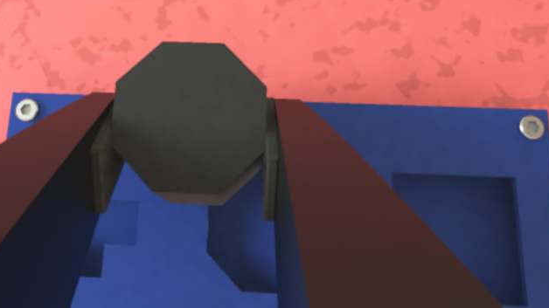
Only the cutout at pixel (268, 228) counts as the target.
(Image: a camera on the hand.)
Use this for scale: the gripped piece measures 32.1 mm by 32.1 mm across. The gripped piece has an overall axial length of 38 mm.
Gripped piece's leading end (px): (199, 144)
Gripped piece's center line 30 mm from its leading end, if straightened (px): (191, 122)
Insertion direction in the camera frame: [0.04, 0.27, 0.96]

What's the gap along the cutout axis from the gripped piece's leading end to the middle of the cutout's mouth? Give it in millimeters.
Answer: Hard to tell from nearly end-on: probably 0 to 12 mm. A side view would settle it.
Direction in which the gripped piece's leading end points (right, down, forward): [0.04, 0.27, 0.96]
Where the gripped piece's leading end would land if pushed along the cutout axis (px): (201, 148)

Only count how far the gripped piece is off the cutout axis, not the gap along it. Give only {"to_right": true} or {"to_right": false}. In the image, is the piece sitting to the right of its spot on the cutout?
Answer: {"to_right": false}

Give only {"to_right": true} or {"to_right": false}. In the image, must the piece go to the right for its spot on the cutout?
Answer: {"to_right": true}
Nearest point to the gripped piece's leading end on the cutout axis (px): (269, 228)
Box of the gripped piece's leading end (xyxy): [139, 86, 259, 205]

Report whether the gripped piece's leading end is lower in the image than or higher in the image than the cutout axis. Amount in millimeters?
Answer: Higher, 22.1 mm

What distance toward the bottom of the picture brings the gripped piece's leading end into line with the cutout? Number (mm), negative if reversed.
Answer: 22.1
